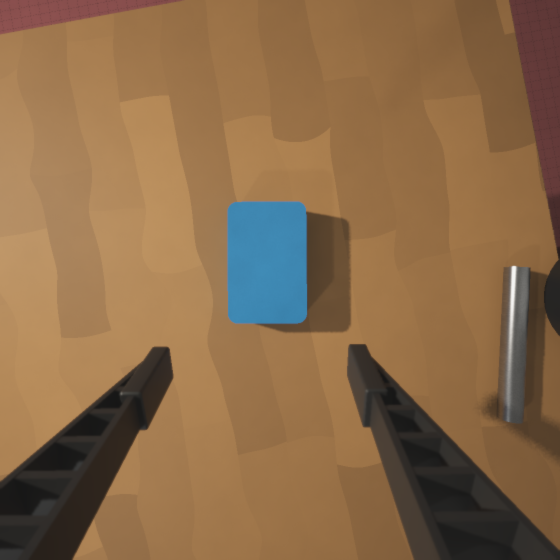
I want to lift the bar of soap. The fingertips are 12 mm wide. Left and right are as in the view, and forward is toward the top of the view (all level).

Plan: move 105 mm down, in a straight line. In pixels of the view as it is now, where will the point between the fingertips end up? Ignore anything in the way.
(269, 327)

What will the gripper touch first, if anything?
Nothing

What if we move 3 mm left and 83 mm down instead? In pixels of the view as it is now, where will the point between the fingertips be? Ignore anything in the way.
(263, 332)

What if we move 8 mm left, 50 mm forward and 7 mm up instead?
(238, 234)

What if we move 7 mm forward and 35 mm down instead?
(264, 331)

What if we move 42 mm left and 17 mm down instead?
(169, 352)

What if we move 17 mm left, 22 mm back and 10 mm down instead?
(222, 407)

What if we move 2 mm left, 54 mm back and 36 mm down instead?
(261, 452)

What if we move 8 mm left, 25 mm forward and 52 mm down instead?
(251, 294)

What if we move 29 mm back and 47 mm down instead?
(265, 394)
